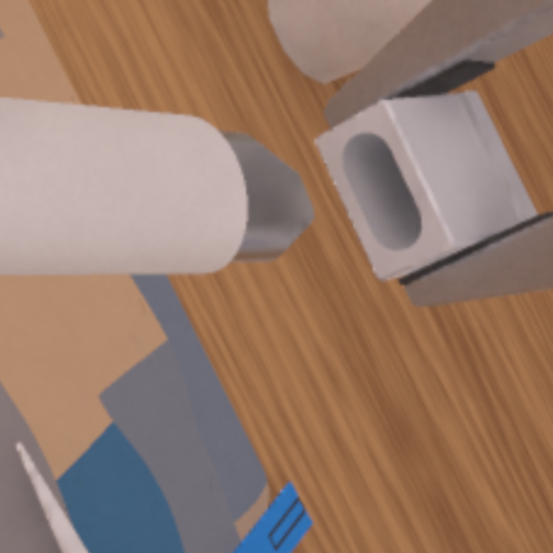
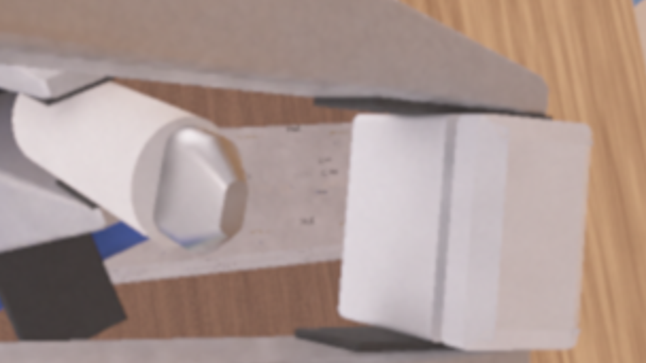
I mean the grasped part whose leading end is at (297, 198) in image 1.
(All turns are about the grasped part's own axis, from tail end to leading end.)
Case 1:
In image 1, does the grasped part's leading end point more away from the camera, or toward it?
away

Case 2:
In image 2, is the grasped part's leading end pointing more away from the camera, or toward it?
toward

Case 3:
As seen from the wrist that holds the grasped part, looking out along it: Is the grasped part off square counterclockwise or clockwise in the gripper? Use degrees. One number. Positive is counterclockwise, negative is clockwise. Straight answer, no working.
31
